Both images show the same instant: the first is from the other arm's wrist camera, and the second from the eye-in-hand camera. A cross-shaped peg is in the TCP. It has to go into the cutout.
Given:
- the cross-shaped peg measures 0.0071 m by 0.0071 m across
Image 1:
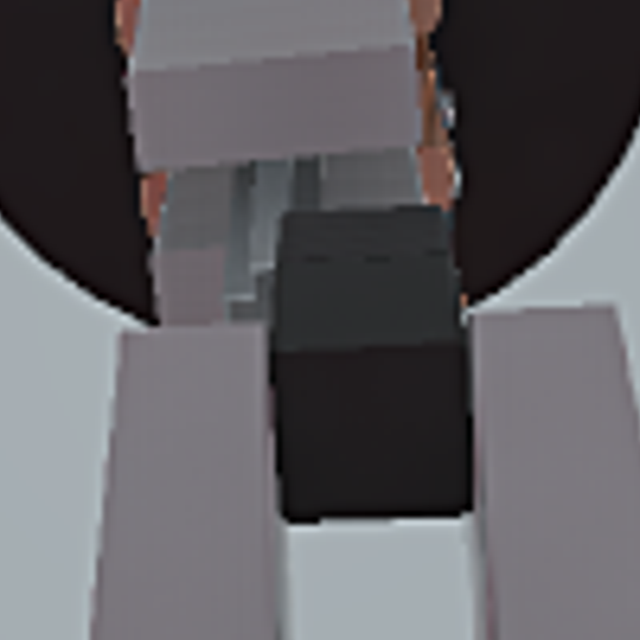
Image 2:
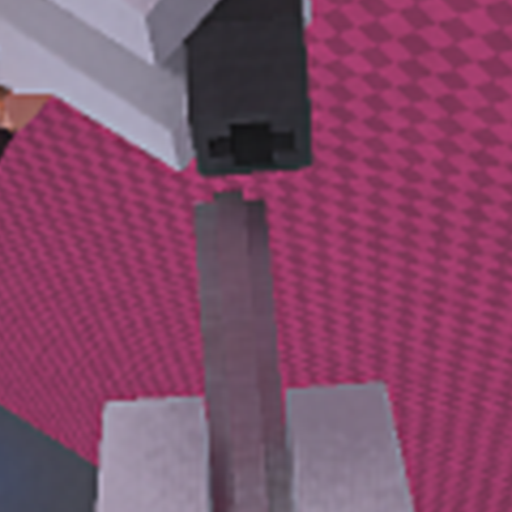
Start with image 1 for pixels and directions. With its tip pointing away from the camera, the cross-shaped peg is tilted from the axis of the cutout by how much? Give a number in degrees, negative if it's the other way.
1

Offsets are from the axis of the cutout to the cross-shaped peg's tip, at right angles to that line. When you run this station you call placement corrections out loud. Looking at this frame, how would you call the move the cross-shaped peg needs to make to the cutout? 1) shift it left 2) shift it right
2

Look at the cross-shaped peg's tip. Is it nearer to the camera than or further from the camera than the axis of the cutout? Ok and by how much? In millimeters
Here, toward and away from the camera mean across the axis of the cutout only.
3.2 mm further

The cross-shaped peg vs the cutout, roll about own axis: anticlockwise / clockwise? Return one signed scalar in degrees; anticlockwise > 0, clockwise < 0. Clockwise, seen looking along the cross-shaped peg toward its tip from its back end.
-2

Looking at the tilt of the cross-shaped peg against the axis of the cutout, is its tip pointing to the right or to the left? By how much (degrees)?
1° right

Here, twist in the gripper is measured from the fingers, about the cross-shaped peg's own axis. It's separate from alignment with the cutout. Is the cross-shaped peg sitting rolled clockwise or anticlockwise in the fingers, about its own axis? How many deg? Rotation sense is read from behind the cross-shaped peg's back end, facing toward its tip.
0°
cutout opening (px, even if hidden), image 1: (365, 284)
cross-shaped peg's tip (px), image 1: (273, 313)
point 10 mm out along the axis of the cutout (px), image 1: (362, 236)
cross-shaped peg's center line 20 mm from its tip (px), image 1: (277, 216)
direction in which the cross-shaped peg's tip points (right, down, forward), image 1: [-0.03, 0.39, -0.92]
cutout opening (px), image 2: (252, 146)
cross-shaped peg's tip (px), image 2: (229, 205)
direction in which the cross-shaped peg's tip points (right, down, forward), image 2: [-0.05, -0.94, 0.34]
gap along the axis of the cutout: 2.7 mm
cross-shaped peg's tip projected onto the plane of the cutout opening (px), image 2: (228, 181)
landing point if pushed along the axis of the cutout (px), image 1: (272, 327)

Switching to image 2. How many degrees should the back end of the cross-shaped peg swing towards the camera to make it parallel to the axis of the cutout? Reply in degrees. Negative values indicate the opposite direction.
0

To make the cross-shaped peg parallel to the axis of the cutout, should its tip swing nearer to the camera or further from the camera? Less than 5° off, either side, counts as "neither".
neither
